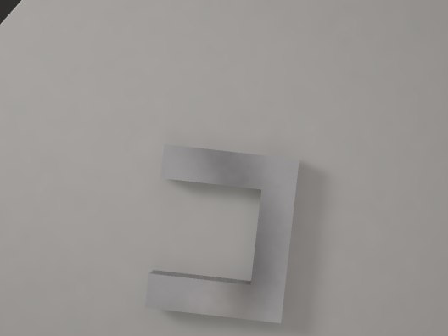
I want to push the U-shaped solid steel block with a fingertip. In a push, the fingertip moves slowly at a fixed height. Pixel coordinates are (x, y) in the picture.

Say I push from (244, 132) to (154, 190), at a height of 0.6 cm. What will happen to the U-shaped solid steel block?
It slides, and turns counterclockwise by about 25° (seen from above).

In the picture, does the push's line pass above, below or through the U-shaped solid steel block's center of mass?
Above it

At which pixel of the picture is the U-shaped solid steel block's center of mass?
(236, 233)

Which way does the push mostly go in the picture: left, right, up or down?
left
